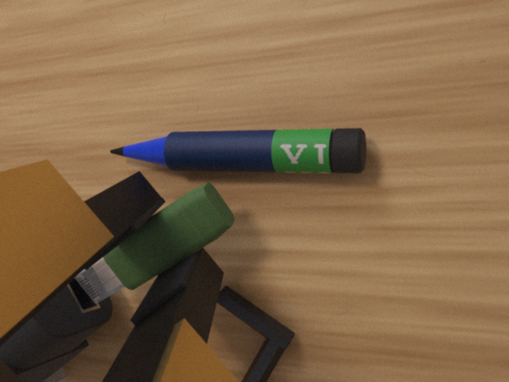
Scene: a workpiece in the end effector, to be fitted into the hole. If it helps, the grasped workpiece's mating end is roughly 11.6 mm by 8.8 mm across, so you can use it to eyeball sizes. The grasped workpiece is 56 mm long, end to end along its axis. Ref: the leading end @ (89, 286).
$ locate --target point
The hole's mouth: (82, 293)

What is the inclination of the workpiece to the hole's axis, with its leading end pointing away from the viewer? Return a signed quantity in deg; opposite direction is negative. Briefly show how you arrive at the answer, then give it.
Leading end at (89, 286)
50 mm back along its center line: (203, 214)
If it were straight, that would be at (192, 199)
The difference has a component of 0.2 px away from the viewer
At about 1.19 px/mm, that's 0.2 / 1.19 = 0.2 mm
Its rear end leans asin(0.2 / 50) = 0° that way
Answer: 0
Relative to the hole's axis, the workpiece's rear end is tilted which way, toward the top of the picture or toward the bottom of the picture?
down
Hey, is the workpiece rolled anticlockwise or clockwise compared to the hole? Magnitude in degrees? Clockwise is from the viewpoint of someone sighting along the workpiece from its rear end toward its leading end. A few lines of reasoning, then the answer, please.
Across its leading end, its midline runs from (78, 273) to (99, 299)
Matched to the hole, that would run from (82, 271) to (96, 301)
So it's rolled about 22° anticlockwise
Answer: anticlockwise, 22°
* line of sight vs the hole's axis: 51°
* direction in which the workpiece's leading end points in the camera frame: [-0.82, 0.51, 0.25]
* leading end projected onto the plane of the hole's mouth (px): (81, 293)
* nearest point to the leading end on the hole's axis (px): (89, 286)
